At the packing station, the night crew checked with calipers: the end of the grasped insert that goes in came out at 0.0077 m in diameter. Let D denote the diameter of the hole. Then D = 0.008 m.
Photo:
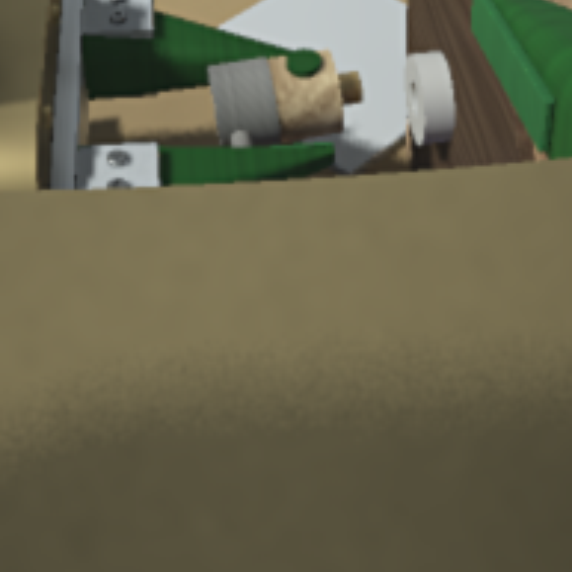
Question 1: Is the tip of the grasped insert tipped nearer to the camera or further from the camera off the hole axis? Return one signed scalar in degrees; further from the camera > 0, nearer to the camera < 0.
1
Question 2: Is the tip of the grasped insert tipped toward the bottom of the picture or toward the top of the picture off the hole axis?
Up
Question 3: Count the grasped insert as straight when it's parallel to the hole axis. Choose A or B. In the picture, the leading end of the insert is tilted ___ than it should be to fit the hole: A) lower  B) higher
B
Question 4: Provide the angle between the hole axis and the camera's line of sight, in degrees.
79 degrees
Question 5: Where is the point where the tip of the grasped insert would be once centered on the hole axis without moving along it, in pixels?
(363, 105)
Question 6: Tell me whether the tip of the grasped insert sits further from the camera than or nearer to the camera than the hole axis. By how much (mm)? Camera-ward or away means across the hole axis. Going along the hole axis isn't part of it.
Unclear from this view: probably between 2.0 mm nearer and 13.0 mm further. A closer look or another angle would help.
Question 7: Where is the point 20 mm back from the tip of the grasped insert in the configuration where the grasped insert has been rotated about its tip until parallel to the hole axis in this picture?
(274, 95)
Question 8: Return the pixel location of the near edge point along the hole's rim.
(417, 99)
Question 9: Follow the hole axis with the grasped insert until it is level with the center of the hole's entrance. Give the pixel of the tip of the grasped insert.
(409, 81)
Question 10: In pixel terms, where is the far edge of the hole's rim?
(411, 99)
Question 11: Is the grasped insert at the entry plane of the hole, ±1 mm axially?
No
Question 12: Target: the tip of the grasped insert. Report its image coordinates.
(359, 86)
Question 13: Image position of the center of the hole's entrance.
(414, 99)
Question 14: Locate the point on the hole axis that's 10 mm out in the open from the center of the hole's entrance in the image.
(371, 104)
